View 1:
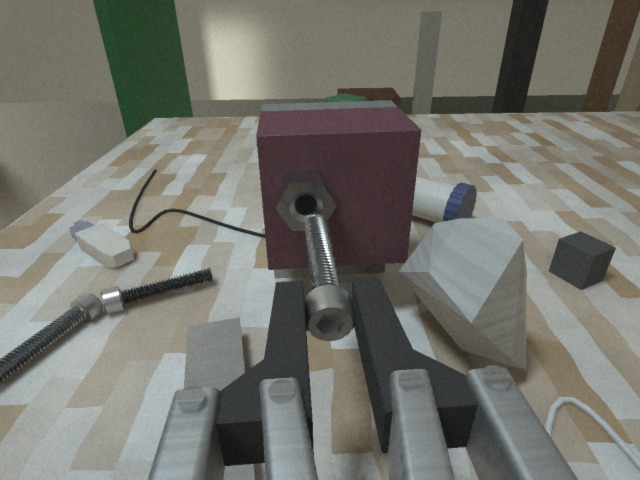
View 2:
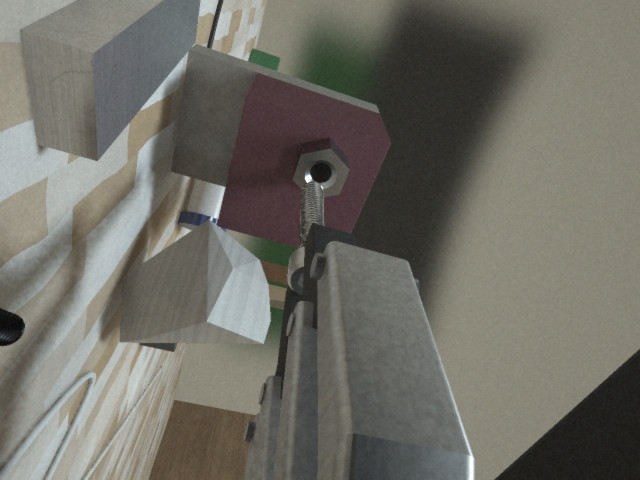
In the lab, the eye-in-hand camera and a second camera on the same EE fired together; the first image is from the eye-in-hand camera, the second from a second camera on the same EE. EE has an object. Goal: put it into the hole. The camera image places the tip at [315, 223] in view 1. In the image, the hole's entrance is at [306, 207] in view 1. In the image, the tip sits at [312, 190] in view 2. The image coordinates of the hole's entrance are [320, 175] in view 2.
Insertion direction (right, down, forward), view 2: [0.00, -0.56, 0.83]
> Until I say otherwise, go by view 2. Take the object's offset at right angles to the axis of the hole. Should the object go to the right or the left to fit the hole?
It should go to the right.
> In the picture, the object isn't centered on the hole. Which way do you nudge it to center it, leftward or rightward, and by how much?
Rightward, 3 mm
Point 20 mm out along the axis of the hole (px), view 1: [309, 234]
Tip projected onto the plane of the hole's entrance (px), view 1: [314, 212]
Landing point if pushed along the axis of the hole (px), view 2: [313, 179]
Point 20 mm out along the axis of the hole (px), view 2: [321, 200]
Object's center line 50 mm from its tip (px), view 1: [329, 319]
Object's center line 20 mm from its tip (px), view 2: [312, 218]
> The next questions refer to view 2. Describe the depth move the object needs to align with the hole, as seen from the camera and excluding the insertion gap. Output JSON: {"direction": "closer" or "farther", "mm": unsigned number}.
{"direction": "closer", "mm": 2}
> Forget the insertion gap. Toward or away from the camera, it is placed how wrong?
Too far away from the camera
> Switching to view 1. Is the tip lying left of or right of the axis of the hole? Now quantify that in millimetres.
Right, 3 mm
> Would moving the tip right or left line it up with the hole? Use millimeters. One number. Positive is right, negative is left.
-3
